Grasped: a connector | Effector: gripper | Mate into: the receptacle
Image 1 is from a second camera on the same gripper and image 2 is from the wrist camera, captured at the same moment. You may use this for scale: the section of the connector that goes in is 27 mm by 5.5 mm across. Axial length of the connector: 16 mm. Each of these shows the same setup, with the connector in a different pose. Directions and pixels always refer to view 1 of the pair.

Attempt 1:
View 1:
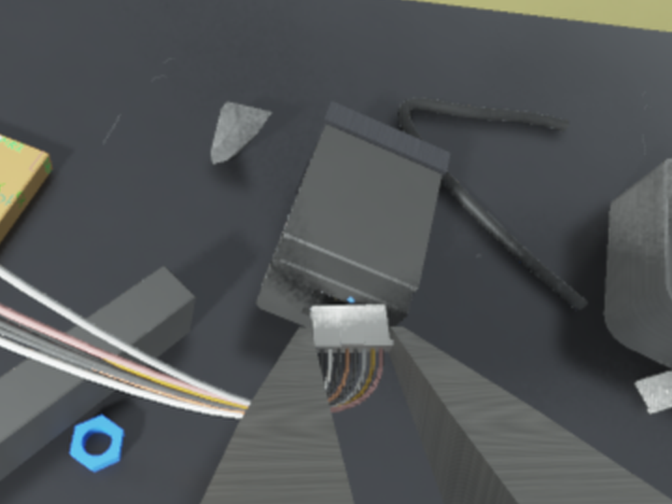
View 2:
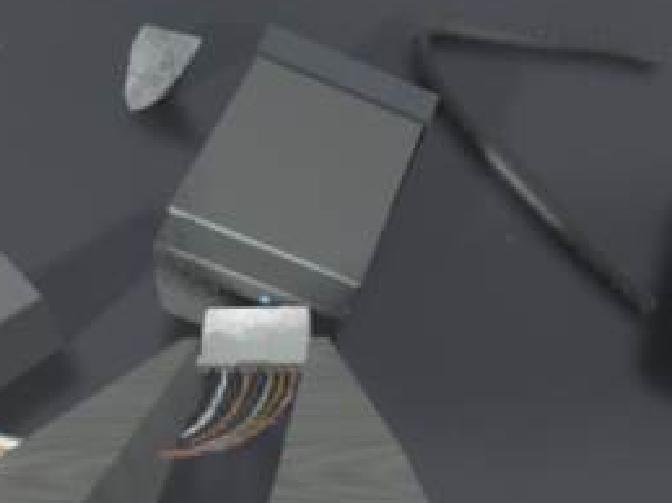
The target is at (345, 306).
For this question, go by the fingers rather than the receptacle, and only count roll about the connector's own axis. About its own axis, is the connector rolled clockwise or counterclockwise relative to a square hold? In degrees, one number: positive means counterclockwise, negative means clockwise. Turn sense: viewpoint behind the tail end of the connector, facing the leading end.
0
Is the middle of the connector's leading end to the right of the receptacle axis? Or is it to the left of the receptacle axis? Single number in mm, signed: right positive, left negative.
+0.9
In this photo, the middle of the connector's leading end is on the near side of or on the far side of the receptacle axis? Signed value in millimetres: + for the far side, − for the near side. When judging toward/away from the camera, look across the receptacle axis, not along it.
-5.7
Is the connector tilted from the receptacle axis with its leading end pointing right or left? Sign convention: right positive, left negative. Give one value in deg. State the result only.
-18
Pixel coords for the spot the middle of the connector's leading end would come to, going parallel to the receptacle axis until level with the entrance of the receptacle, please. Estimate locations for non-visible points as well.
(350, 299)
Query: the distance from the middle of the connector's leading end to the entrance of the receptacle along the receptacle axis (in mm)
4.4 mm

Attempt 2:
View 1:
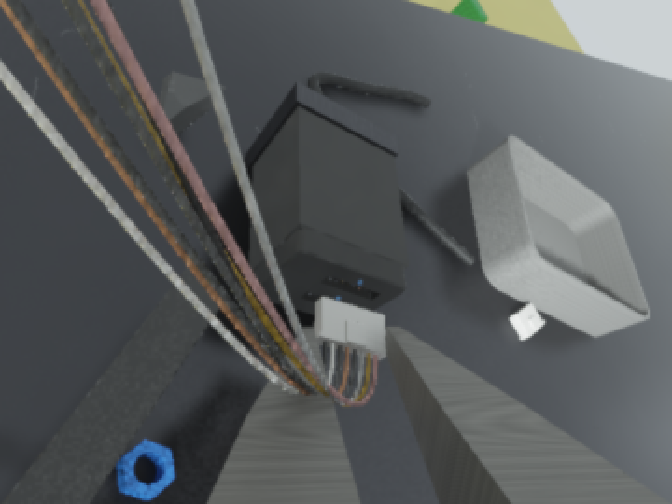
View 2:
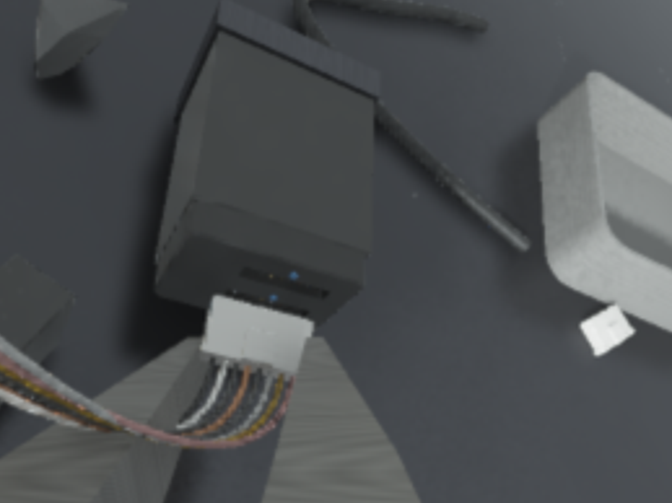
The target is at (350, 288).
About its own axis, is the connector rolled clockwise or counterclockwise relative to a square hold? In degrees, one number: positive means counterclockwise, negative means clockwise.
-25
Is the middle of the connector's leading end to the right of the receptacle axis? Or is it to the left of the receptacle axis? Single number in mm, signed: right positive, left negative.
-0.8
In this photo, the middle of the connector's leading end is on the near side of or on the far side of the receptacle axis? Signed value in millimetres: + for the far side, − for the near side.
-13.8
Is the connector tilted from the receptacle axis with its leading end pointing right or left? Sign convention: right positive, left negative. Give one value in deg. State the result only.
+3
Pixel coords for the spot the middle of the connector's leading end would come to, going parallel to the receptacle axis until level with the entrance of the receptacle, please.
(347, 270)
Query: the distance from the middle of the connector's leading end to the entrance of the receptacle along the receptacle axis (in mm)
16.8 mm

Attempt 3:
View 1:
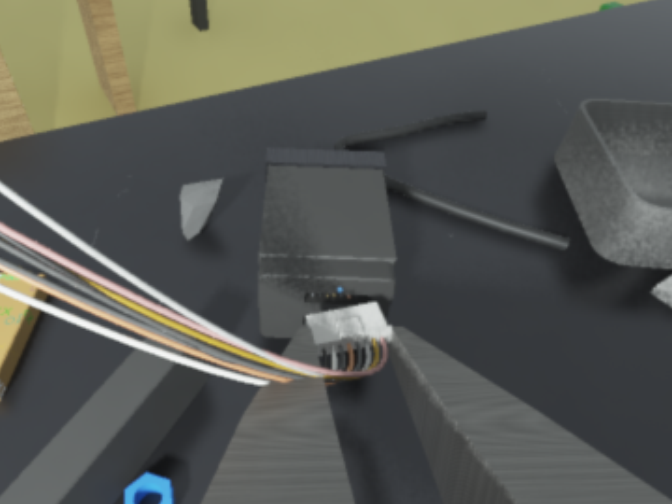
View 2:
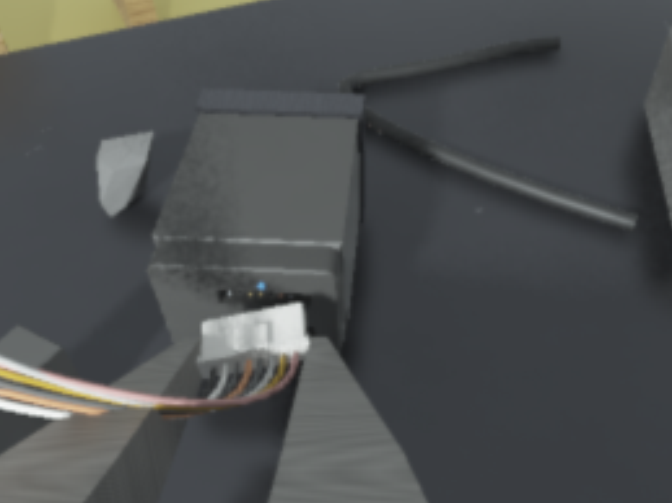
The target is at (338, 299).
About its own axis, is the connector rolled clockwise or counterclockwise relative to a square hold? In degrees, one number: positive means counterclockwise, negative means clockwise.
+7
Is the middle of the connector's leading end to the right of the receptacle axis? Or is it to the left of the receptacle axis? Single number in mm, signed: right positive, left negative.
+1.0
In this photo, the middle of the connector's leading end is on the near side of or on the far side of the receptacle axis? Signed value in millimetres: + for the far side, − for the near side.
-6.0
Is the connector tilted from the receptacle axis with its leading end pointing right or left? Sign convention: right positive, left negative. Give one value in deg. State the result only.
-12
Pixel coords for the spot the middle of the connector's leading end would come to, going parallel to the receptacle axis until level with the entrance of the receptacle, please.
(340, 288)
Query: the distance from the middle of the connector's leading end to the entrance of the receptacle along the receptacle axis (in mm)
13.0 mm

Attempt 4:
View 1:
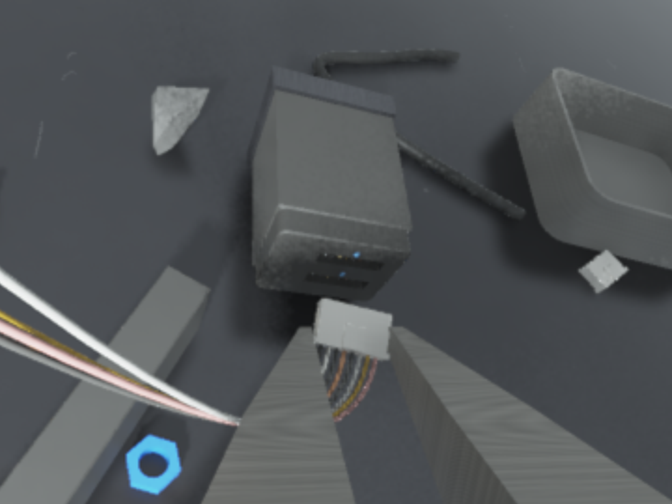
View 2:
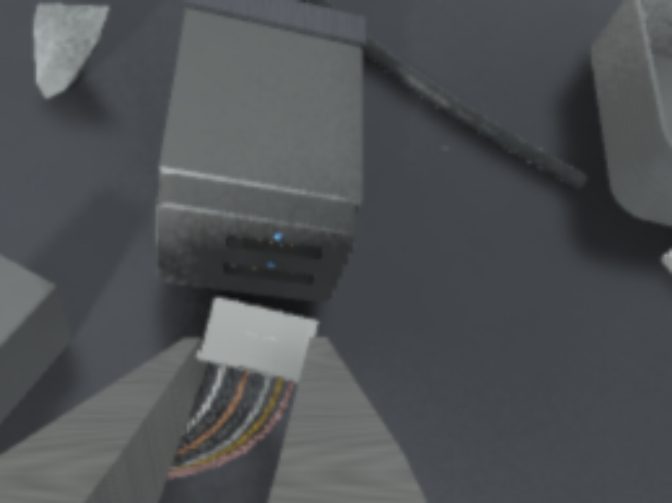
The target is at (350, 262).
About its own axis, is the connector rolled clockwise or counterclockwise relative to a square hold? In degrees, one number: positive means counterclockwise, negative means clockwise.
-12
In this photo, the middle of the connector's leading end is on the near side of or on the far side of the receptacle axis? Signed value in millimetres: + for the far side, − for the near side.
-3.8
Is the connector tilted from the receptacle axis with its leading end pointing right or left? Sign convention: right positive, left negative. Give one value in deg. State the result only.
+15
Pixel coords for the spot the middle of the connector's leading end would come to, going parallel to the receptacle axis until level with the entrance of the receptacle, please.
(350, 256)
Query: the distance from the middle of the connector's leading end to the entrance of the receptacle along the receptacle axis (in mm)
22.7 mm

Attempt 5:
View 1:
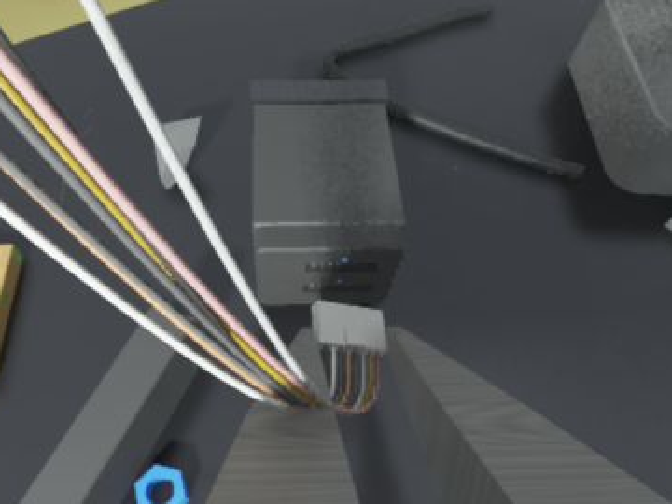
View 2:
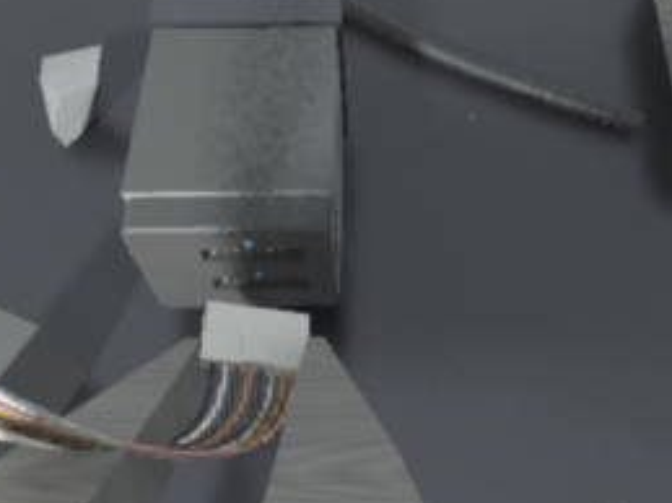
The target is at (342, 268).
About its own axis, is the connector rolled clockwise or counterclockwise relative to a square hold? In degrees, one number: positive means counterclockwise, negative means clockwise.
-22
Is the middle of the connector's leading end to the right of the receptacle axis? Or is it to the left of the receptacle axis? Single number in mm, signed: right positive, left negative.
+0.4
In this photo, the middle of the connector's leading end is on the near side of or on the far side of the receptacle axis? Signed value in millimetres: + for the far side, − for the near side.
+5.7
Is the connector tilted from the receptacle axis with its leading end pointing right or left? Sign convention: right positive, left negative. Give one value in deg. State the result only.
-1
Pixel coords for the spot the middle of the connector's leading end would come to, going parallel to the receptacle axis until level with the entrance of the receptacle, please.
(344, 276)
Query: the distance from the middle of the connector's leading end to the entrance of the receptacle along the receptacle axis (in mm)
14.2 mm

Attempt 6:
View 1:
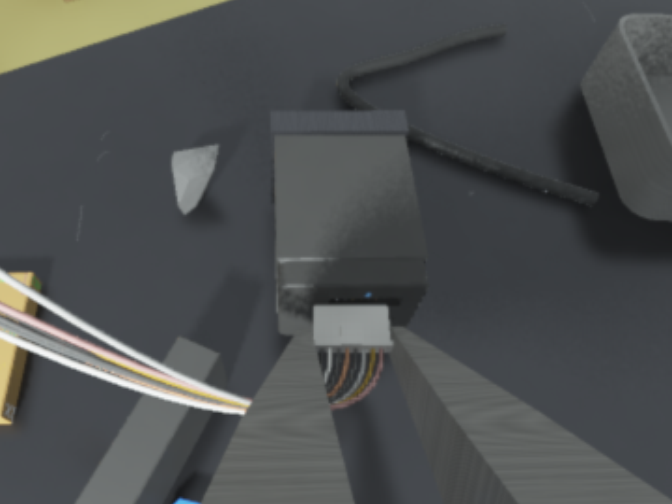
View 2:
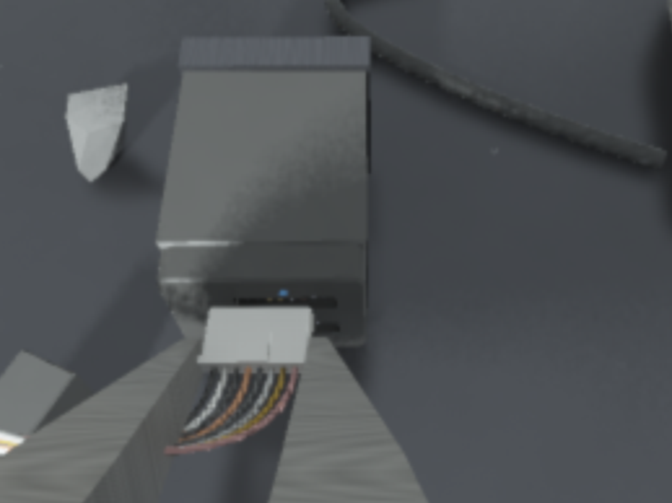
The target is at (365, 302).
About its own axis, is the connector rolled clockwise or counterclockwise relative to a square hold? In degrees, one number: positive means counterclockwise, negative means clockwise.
+4
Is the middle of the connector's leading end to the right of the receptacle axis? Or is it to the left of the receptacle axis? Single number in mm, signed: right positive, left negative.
-5.9
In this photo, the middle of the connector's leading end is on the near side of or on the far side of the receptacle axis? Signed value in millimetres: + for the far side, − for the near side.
-2.0
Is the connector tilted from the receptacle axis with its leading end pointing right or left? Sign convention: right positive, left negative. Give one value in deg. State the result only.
+3
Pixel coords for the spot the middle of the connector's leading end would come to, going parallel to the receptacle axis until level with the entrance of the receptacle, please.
(349, 301)
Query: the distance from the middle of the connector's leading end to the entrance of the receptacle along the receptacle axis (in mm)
3.1 mm
